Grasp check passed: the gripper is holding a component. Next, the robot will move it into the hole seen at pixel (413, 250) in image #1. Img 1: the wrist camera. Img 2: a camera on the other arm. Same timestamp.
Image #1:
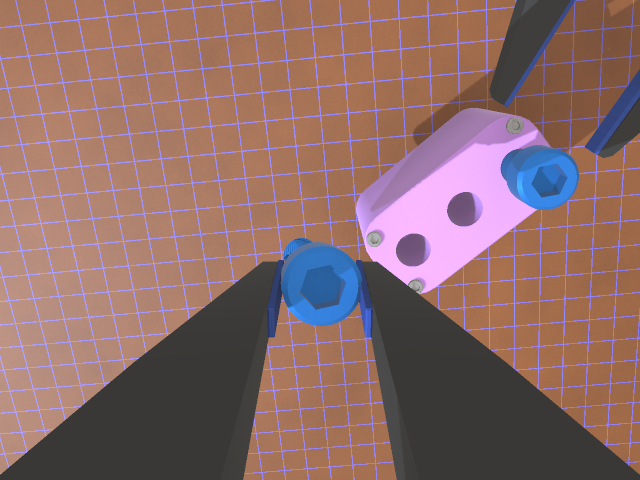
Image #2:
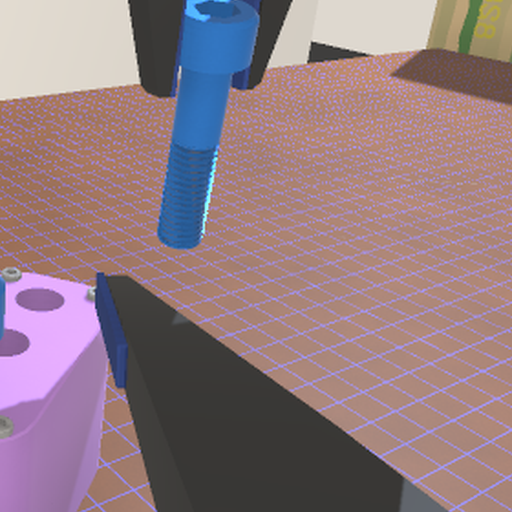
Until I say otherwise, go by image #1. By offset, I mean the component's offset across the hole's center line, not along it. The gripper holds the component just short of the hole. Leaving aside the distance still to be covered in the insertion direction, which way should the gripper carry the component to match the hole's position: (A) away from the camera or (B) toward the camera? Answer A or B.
A

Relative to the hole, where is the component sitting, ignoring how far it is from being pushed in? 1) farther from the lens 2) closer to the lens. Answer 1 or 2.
2

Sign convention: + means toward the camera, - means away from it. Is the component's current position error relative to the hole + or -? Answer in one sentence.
The error is +.

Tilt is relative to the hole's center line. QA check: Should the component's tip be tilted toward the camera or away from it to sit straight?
The tip should be tilted 9.4° toward the camera.

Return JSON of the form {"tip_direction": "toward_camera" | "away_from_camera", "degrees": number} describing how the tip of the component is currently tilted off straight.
{"tip_direction": "away_from_camera", "degrees": 9.4}

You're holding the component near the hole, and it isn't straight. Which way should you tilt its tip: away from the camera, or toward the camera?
toward

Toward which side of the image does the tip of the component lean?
Left

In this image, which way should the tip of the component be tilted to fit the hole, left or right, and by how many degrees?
Right, 8.9 degrees

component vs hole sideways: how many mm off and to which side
38.5 mm, left

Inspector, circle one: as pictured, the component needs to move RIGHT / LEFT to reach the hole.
Right

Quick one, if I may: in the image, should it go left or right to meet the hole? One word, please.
right
